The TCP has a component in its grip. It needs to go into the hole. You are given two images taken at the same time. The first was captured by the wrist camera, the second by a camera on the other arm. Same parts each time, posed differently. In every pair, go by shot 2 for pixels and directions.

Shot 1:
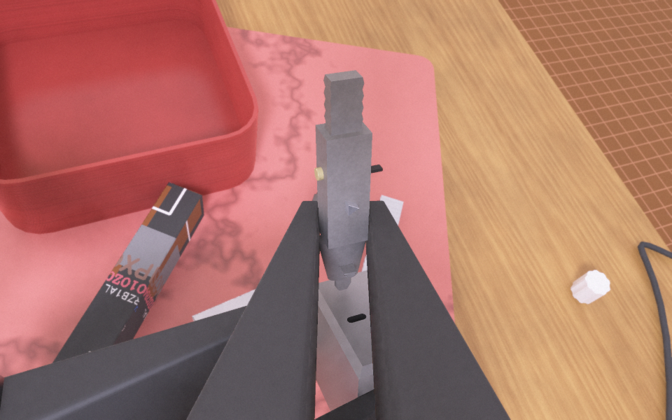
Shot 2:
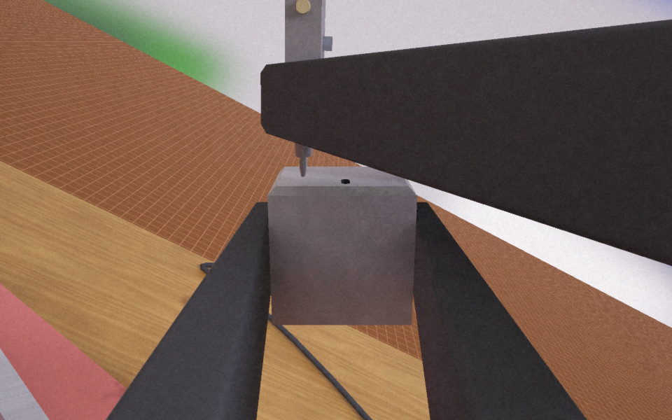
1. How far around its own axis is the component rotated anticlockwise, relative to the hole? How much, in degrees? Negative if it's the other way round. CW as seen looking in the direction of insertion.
-3

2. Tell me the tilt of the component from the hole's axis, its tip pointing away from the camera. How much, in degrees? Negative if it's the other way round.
2

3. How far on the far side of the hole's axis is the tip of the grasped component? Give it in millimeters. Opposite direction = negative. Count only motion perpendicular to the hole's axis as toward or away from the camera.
1
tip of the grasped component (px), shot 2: [303, 175]
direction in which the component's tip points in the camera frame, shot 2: [-0.03, 0.95, 0.30]

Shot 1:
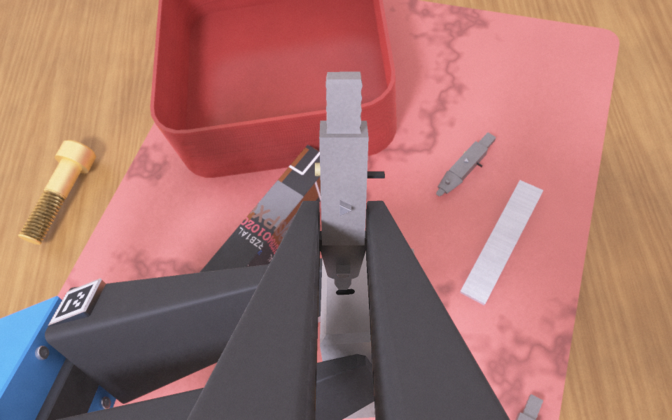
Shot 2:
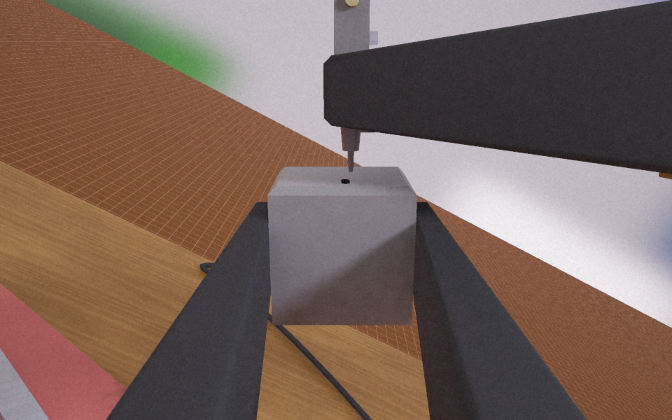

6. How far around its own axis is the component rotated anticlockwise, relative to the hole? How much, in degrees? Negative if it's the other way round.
0

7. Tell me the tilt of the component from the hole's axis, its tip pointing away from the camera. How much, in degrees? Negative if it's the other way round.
-5

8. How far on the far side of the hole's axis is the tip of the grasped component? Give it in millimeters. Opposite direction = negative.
0
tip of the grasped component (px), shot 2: [350, 171]
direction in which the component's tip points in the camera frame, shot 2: [0.00, 0.98, 0.18]

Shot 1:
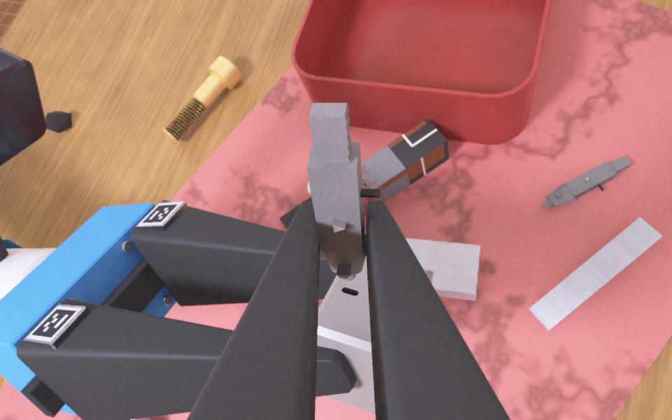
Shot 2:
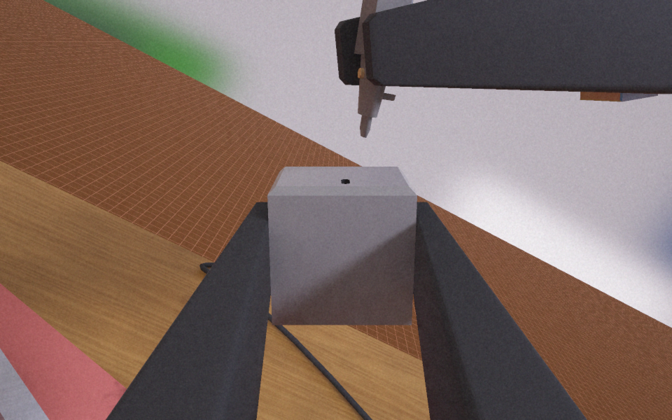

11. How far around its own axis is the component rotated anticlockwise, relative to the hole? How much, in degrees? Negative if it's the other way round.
16

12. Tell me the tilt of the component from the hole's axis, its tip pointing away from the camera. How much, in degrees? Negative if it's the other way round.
-1

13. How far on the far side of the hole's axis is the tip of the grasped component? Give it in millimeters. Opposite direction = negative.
1
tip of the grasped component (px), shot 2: [363, 136]
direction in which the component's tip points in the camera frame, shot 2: [-0.15, 0.95, 0.25]

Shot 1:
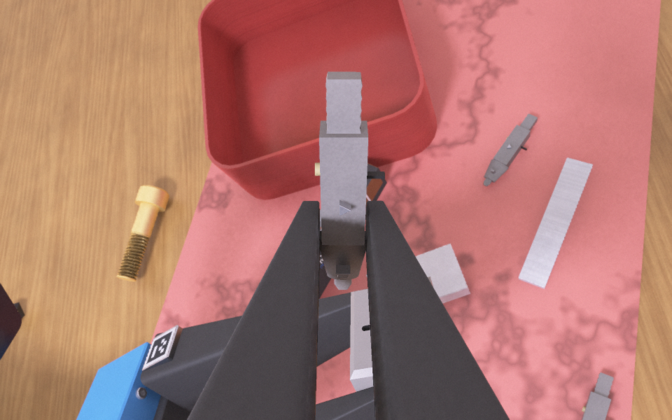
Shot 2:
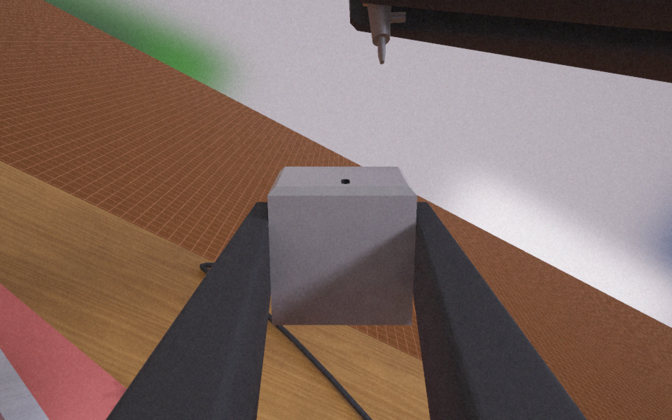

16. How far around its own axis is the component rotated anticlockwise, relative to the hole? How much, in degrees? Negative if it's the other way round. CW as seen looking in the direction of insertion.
1

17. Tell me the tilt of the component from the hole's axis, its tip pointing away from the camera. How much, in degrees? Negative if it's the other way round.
-17

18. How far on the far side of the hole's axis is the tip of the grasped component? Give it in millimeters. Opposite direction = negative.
0
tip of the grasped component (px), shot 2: [382, 62]
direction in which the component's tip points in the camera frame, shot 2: [0.05, 1.00, -0.03]

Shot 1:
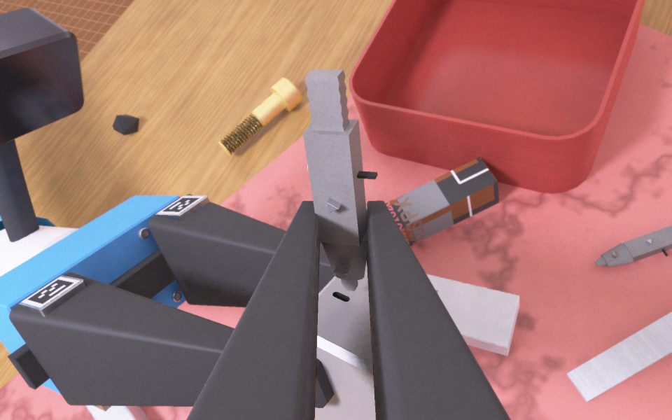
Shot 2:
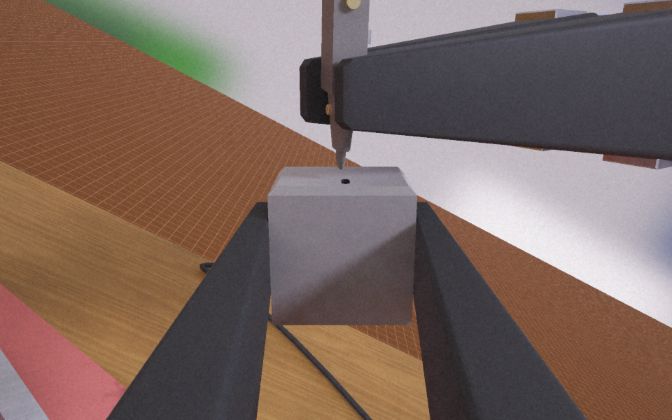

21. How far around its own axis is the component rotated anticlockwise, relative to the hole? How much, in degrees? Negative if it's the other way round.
15

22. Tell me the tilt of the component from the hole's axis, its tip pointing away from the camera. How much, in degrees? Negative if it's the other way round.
6

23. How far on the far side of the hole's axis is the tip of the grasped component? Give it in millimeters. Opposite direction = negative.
2
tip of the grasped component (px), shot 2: [340, 168]
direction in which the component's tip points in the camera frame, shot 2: [-0.02, 0.93, 0.37]
